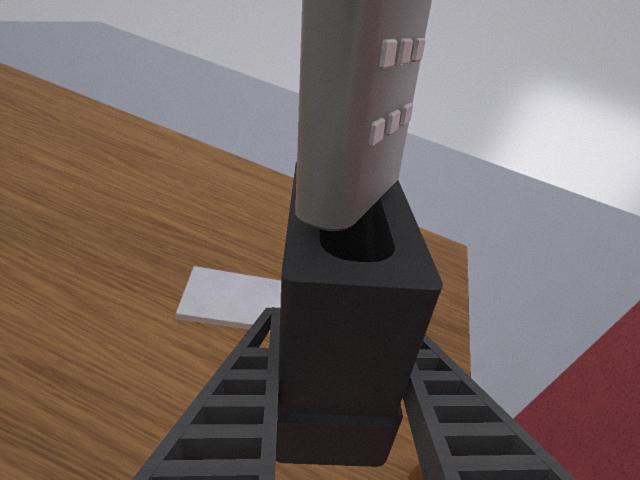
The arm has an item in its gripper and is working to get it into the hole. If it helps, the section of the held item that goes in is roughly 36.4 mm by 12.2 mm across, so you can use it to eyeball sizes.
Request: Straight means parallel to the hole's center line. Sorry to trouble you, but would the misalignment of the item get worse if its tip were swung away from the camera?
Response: No
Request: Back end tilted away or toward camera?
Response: away
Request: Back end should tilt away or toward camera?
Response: toward
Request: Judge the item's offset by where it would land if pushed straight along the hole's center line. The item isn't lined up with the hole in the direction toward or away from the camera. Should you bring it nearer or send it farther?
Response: Nearer
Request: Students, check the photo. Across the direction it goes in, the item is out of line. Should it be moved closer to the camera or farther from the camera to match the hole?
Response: Closer
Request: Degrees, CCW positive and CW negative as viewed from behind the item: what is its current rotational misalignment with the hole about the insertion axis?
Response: -28°
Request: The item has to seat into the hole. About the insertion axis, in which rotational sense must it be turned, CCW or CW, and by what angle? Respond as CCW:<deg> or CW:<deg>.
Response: CCW:28
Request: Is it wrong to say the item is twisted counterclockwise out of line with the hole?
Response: Yes
